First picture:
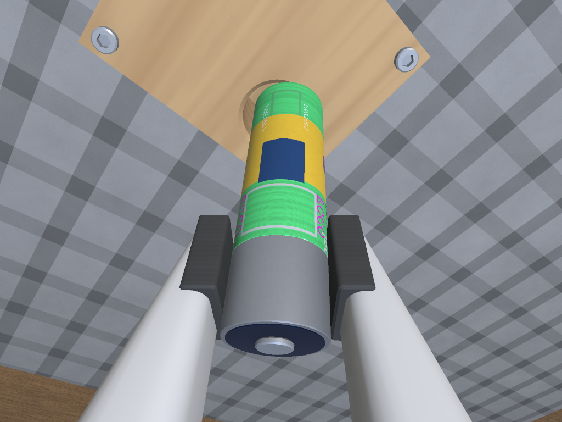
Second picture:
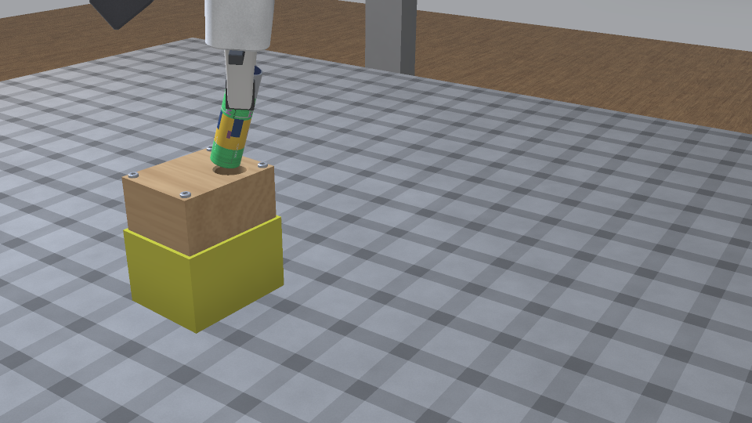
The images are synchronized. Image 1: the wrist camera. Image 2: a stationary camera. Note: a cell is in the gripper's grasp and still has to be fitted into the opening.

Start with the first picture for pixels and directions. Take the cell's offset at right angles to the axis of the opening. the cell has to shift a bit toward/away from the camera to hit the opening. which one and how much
away, 3.0 mm

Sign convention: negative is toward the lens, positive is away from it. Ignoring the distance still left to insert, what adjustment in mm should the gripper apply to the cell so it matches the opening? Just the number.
3.0

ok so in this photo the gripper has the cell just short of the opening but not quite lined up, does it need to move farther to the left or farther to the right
farther to the left

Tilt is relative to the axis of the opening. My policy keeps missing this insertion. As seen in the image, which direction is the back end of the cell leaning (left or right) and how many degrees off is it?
Left, 9 degrees

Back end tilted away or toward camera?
away

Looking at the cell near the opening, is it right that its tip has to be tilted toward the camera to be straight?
No

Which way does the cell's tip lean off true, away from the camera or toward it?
Toward
